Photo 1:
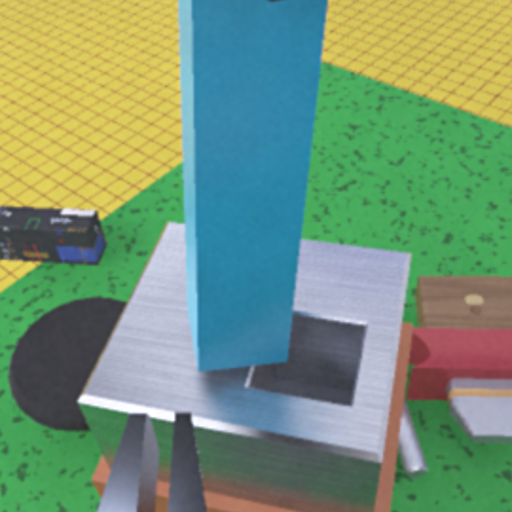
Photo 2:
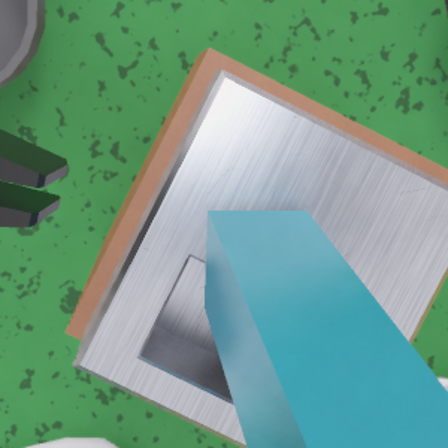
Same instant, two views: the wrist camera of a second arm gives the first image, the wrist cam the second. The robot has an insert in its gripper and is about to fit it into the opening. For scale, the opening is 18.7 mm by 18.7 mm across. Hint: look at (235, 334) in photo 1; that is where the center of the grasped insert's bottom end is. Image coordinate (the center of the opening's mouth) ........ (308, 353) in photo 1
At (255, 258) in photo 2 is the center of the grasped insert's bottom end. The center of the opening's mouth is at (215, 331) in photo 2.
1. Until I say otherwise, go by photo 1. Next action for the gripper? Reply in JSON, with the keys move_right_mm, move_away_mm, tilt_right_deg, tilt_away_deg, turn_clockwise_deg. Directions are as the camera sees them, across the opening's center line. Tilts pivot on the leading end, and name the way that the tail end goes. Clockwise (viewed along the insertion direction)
{"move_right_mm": 13.6, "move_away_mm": -4.3, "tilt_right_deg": -6, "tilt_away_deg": -6, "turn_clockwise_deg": 26}
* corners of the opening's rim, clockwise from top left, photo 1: (271, 308), (365, 323), (350, 404), (247, 385)
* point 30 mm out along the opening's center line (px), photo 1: (307, 237)
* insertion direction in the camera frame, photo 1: [0.07, 0.67, 0.74]
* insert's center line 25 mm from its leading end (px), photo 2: (283, 314)
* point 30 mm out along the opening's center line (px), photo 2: (223, 387)
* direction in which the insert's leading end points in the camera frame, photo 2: [-0.13, -0.19, 0.97]
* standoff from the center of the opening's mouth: 1.9 mm
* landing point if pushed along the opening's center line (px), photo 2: (254, 256)
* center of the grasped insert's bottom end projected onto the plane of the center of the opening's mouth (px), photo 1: (236, 340)
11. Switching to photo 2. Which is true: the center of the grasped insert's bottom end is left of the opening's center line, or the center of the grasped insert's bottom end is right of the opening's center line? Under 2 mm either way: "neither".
right
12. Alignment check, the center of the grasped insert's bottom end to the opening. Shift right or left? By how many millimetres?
6.6 mm left
